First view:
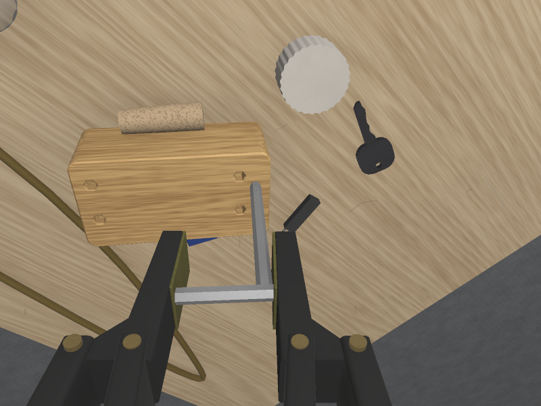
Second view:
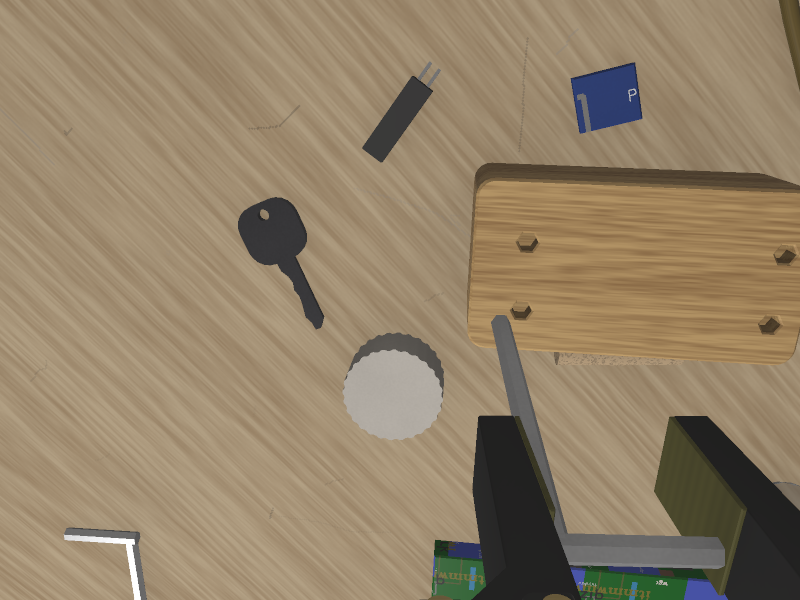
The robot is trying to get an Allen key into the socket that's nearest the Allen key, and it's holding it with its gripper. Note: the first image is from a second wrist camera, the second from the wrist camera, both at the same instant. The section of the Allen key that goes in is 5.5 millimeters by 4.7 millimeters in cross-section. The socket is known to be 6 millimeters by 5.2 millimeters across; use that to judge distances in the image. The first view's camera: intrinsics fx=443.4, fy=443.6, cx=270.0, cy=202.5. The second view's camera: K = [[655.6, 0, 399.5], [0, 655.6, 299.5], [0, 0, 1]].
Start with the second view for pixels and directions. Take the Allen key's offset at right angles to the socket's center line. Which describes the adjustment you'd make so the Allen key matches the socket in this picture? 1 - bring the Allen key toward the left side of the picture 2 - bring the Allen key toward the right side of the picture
2
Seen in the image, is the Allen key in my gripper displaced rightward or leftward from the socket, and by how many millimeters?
Leftward, 7 mm
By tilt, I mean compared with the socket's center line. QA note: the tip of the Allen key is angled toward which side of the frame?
Left
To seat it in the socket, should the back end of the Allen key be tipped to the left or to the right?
left
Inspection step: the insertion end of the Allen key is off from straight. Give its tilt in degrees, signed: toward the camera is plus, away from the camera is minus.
10°
